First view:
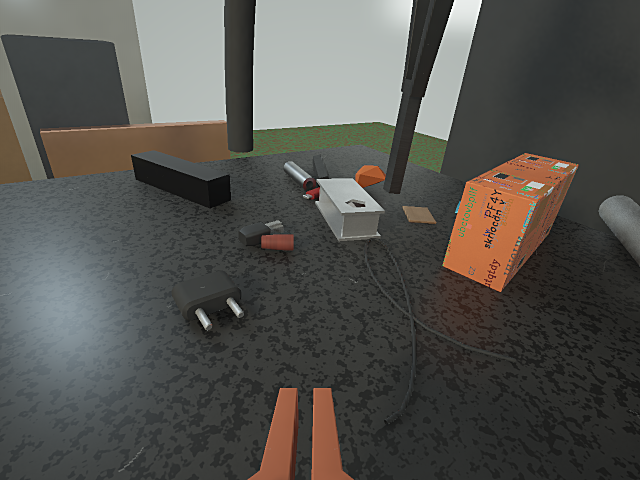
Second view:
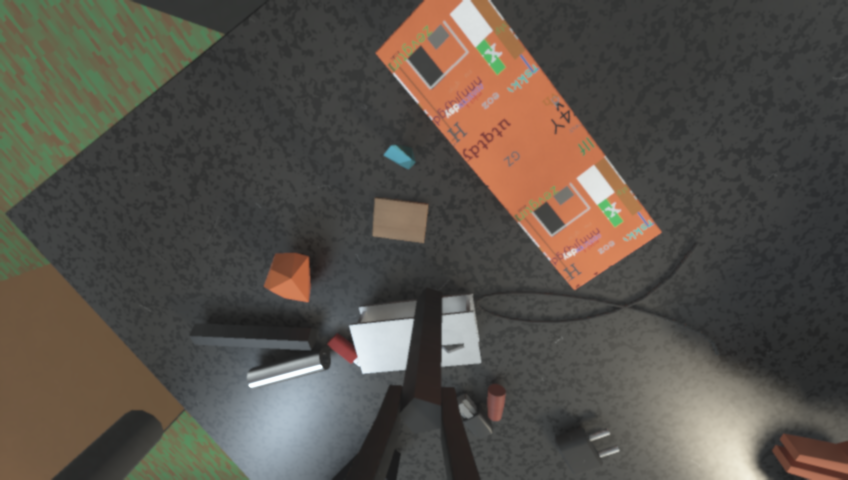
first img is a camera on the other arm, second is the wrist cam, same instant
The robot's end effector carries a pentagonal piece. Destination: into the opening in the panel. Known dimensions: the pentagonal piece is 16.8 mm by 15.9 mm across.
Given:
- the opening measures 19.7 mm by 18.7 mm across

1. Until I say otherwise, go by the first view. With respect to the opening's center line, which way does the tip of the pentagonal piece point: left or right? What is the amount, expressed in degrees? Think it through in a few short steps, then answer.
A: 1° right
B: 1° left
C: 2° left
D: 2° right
Tip at [392, 190]
50 mm back along its center line: [404, 136]
If it were straight, that would be at [402, 135]
The difference has a component of 2.0 px right
At about 1.19 px/mm, that's 2.0 / 1.19 = 1.7 mm
Its back end leans asin(1.7 / 50) = 2° that way, so its tip points left
Answer: C
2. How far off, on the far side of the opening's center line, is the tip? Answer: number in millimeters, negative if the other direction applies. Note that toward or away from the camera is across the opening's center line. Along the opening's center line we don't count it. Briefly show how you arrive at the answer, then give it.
The first view: tip at [392, 190], opening at [356, 203]
The second view: tip at [430, 299], opening at [450, 341]
Let g be the gap along the axis, d the offset away from the first view's camera, and s the offset to the right in the first view
s ≈ 30.4 mm
In the first view it looks 15.6 mm out along the axis: 0.93 g + 0.38 d - 0.02 s = 15.6
In the second view it looks -13.2 mm across the axis (right is positive): -0.96 d + 0.26 s = -13.2
Solving: g = 8.4 mm, d = 22.0 mm
Answer: +22.0
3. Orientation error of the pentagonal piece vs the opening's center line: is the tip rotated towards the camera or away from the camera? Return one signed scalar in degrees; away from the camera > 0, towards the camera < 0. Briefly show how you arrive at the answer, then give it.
If it were straight, the pentagonal piece would be seen about 71° from end-on
It's seen about 69° from end-on
Its back end leans 71 - 69 = 2° towards the camera, so its tip points away from the camera
Answer: +2
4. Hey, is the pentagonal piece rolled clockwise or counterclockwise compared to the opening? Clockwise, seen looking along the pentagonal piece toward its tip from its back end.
clockwise
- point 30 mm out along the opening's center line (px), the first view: [360, 171]
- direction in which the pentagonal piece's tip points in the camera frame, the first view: [-0.09, 0.85, 0.51]
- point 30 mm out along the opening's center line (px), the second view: [449, 370]
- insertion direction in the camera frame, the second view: [0.09, -0.33, 0.94]
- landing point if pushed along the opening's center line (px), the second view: [431, 293]
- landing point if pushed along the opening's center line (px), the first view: [390, 199]
